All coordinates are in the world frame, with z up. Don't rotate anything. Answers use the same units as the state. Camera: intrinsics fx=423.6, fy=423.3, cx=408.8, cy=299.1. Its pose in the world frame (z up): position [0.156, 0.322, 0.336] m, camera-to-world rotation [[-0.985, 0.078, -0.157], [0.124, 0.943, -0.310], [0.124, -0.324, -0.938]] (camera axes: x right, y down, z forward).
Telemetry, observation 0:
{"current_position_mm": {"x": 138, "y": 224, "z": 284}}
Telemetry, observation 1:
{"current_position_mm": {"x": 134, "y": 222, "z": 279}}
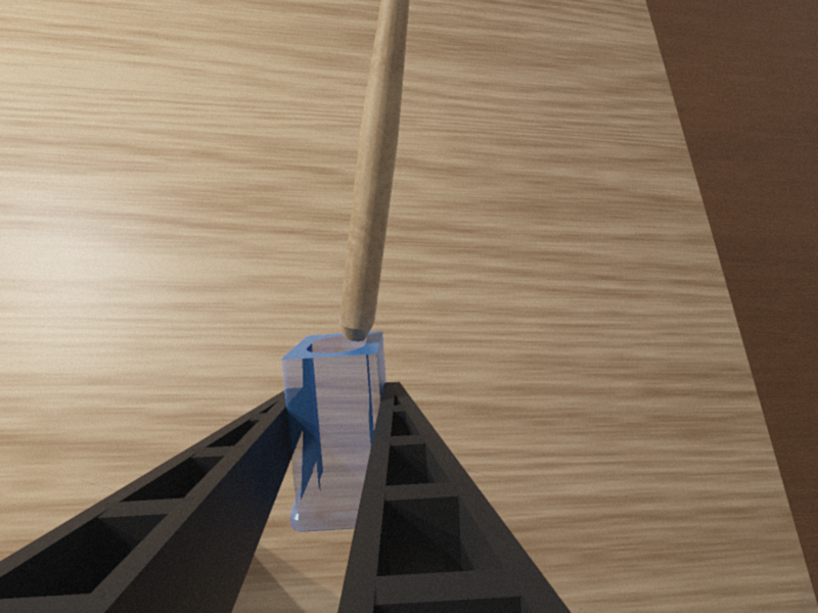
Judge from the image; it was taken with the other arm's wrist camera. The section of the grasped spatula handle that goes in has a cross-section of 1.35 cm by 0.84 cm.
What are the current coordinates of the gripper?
{"x": 134, "y": 222, "z": 279}

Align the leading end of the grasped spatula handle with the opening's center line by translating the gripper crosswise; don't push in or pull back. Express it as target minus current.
{"x": 5, "y": 1, "z": 2}

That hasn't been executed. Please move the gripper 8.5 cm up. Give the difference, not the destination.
{"x": 0, "y": 0, "z": 85}

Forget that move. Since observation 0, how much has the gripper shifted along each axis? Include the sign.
{"x": -4, "y": -2, "z": -5}
